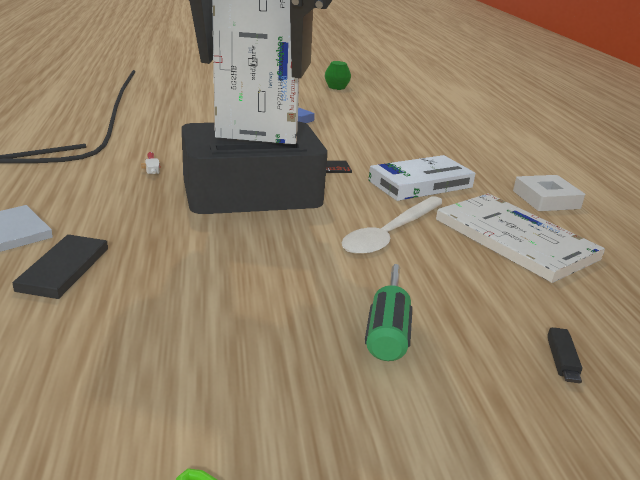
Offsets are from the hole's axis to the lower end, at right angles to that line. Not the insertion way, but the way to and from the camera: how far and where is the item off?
7 mm too far from the camera

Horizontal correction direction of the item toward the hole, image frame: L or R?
R

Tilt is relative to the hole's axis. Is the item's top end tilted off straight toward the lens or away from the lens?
Away from the lens, 2 degrees.

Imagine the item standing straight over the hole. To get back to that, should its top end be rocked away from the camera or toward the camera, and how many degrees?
Toward the camera, 2 degrees.
